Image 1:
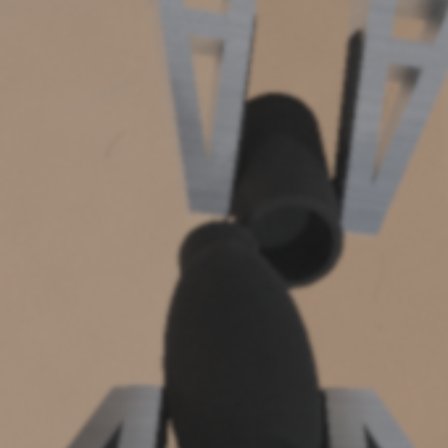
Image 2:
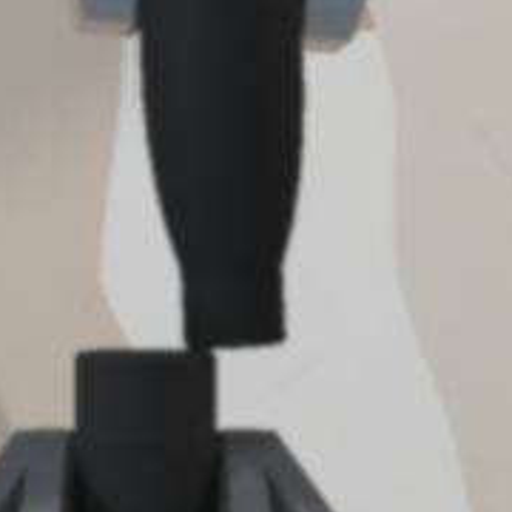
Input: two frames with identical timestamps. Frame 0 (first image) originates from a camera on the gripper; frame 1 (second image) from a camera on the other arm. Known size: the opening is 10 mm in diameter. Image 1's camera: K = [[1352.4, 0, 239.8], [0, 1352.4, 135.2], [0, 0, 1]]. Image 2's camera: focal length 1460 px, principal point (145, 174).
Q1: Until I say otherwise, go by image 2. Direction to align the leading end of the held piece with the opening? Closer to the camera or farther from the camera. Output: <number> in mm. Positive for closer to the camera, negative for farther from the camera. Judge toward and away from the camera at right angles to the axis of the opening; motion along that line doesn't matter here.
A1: 2.5
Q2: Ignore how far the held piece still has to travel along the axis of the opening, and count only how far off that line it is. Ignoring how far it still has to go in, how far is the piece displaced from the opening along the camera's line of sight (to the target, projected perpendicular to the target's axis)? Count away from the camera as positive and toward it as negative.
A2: +2.5 mm
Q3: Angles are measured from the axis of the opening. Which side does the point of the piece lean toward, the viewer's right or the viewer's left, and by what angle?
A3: The viewer's right, 3°
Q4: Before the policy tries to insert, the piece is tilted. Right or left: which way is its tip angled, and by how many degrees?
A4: Right, 3 degrees
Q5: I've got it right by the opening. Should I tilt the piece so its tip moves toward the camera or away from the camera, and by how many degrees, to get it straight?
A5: Tip toward the camera, 3°
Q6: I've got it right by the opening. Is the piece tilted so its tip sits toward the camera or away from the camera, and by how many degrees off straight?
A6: Tip away from the camera, 3°
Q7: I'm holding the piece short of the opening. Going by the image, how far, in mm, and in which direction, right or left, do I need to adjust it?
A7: 7.9 mm, left
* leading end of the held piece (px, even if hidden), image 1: (218, 254)
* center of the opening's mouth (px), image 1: (290, 244)
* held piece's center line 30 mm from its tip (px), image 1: (244, 403)
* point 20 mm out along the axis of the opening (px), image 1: (305, 343)
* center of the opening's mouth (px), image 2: (145, 350)
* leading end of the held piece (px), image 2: (235, 344)
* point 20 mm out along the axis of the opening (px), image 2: (145, 122)
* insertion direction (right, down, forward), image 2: [0.00, 1.00, -0.08]
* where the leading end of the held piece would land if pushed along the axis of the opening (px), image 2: (235, 349)
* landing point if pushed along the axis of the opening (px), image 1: (218, 252)
